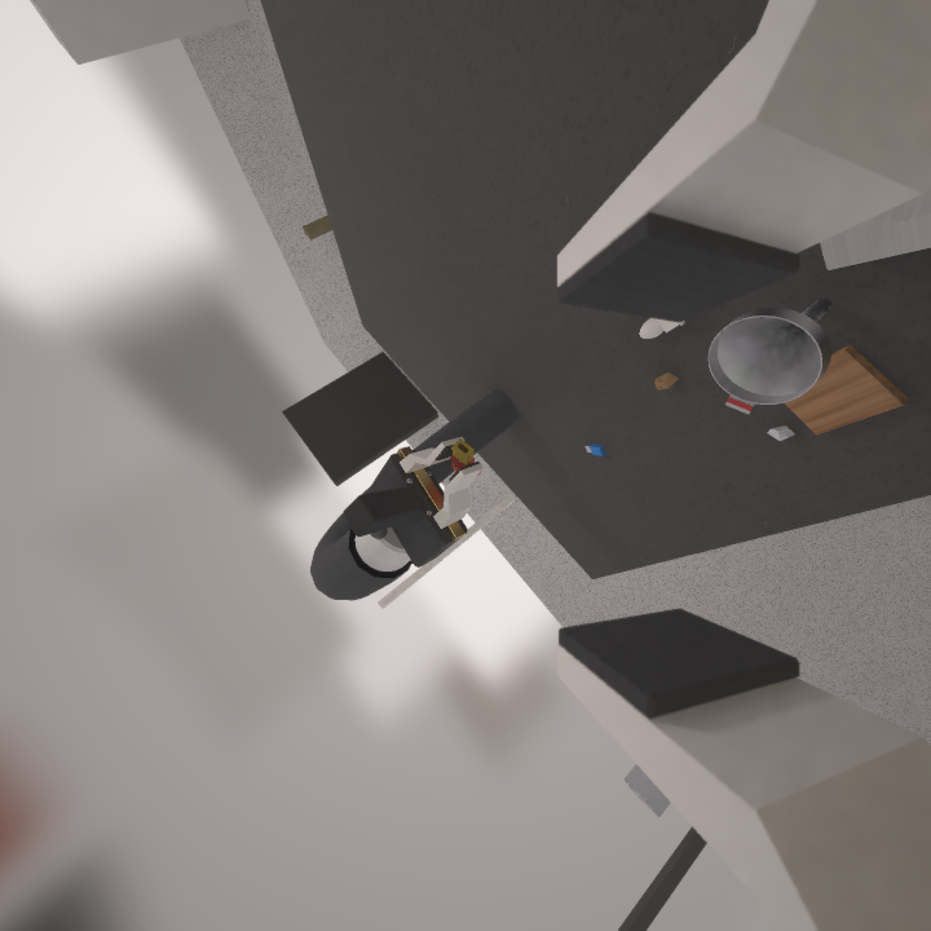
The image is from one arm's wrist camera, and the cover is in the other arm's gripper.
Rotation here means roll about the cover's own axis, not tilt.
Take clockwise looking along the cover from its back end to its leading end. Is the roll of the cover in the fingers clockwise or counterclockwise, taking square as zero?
clockwise
